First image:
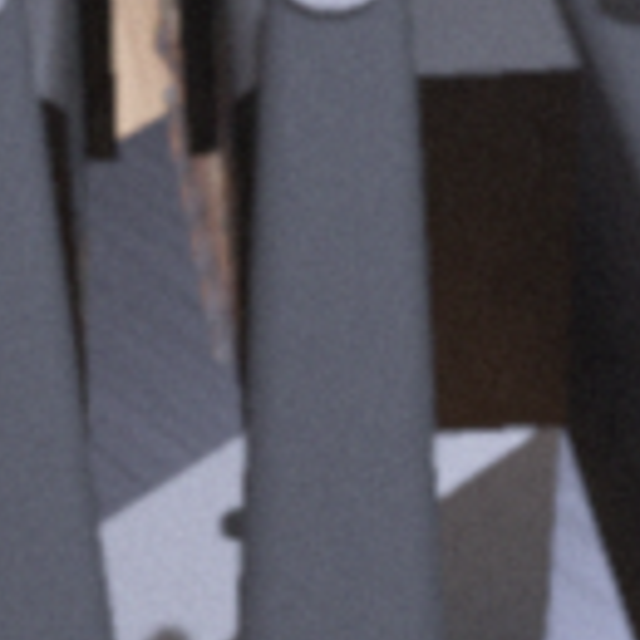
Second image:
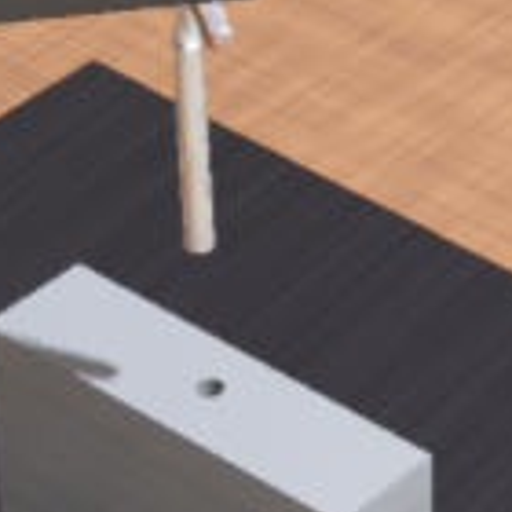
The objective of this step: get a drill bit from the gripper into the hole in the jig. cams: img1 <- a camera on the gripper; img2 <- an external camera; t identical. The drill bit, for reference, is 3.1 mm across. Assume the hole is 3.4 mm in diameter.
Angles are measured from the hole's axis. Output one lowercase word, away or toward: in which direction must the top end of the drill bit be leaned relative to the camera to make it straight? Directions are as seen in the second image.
toward
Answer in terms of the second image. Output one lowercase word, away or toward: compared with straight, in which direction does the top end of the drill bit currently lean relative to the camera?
away
